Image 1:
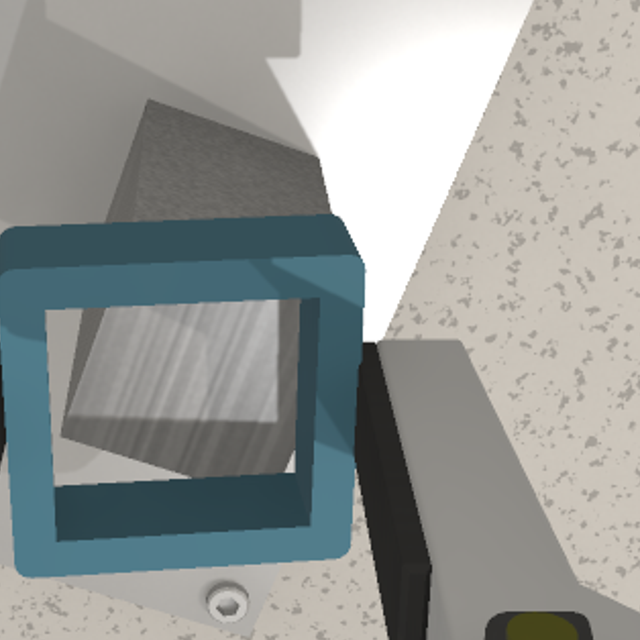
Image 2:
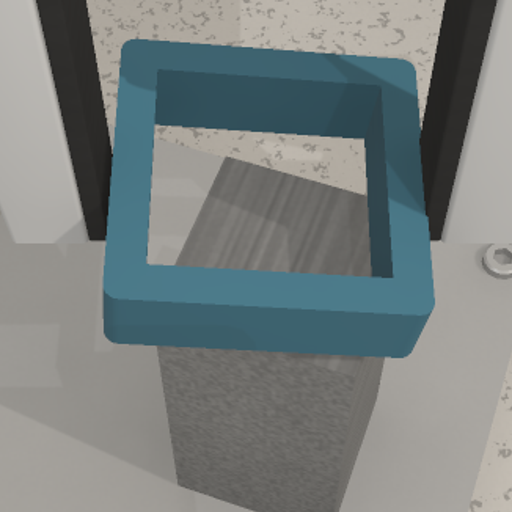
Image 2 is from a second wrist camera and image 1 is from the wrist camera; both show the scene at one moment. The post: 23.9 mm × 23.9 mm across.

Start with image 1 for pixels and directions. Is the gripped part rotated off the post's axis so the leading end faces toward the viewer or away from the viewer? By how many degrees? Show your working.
If it were straight, the gripped part would be seen about 26° from end-on
It's seen about 29° from end-on
Its rear end leans 29 - 26 = 3° away from the viewer, so its leading end points toward the viewer
Answer: Toward, 3°
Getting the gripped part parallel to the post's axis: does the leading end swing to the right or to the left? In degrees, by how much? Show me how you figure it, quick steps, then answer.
Leading end at [174, 373]
10 mm back along its center line: [184, 423]
If it were straight, that would be at [172, 419]
The difference has a component of 11.5 px to the right
At about 10.6 px/mm, that's 11.5 / 10.6 = 1.1 mm
Its rear end leans asin(1.1 / 10) = 6° that way, so its leading end points to the left
Answer: Right, 6°
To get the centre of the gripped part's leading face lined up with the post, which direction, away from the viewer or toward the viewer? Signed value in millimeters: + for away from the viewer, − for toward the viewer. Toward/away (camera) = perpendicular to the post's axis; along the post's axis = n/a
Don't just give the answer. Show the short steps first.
Image 1: leading end at [174, 373], post at [204, 375]
Image 2: leading end at [260, 220], post at [286, 259]
Let g be the gap along the axis, d the offset away from image 1's camera, and s the offset to the right in image 1
s ≈ -3.1 mm
In image 1 it looks -0.2 mm out along the axis: 0.44 g + 0.9 d + 0.02 s = -0.2
In image 2 it looks 4.3 mm out along the axis: 0.55 g - 0.83 d + 0.02 s = 4.3
Solving: g = 4.4 mm, d = -2.3 mm
Answer: 2.3
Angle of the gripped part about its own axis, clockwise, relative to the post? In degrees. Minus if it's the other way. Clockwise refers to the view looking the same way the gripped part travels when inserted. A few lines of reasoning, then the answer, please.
Across its leading end, its midline runs from [6, 381] to [338, 364]
Matched to the post, that would run from [13, 330] to [326, 413]
So it's rolled about 20° anticlockwise
Answer: -20
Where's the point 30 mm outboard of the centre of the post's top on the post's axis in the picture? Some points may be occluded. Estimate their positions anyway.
[205, 530]
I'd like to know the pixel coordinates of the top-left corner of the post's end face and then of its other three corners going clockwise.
[131, 237], [354, 310], [271, 502], [59, 436]
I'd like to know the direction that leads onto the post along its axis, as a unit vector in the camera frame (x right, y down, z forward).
[0.00, -0.41, 0.91]
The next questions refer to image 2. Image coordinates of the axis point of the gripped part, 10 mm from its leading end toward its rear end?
[270, 169]
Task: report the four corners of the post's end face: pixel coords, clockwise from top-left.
[225, 155], [413, 208], [354, 377], [151, 313]
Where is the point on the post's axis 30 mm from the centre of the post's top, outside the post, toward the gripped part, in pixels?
[292, 83]
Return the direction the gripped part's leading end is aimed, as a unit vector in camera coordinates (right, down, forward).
[-0.11, 0.49, 0.87]
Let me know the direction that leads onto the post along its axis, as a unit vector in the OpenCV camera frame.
[0.00, 0.53, 0.85]
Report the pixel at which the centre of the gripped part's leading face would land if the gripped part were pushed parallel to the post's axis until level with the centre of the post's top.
[260, 242]
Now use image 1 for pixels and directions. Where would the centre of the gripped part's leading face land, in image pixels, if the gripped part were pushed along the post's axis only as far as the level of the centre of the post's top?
[175, 354]
